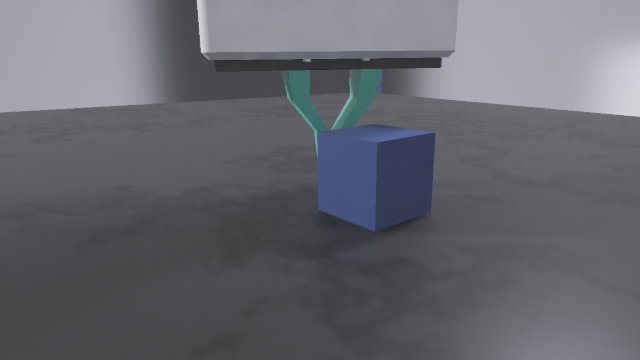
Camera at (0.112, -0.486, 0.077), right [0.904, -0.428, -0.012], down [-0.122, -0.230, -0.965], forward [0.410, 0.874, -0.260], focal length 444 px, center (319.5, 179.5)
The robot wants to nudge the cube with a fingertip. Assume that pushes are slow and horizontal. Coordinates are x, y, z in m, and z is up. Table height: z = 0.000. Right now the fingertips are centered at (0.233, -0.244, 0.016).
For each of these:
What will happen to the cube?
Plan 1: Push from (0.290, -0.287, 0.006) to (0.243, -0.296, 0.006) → It slides along with almost no turn.
